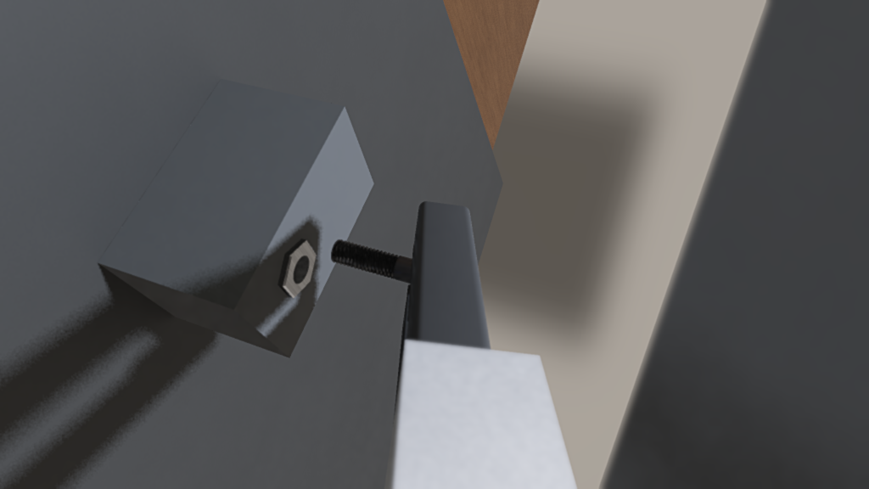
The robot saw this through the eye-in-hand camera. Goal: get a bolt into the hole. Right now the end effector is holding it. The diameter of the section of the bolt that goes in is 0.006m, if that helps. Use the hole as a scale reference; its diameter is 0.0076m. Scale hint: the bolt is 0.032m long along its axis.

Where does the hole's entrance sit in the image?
(301, 269)
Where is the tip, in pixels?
(335, 250)
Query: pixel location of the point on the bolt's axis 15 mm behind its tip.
(393, 266)
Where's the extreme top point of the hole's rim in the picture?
(306, 255)
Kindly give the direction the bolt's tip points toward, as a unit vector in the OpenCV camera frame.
[-0.94, -0.25, 0.22]
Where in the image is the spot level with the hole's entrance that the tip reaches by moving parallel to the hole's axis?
(302, 240)
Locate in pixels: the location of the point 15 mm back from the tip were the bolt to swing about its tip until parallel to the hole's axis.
(392, 267)
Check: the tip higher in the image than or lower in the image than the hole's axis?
Higher
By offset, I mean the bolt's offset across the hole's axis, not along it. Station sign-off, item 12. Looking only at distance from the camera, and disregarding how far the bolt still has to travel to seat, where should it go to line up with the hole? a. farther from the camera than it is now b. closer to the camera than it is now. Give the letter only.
a
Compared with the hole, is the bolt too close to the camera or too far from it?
Too close
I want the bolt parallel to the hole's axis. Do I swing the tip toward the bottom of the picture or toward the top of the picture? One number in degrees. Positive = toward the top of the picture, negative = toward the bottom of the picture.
1
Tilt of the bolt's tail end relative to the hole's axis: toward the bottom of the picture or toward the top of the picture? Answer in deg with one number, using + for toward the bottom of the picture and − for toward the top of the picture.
-1
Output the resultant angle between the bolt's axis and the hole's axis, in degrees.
2°
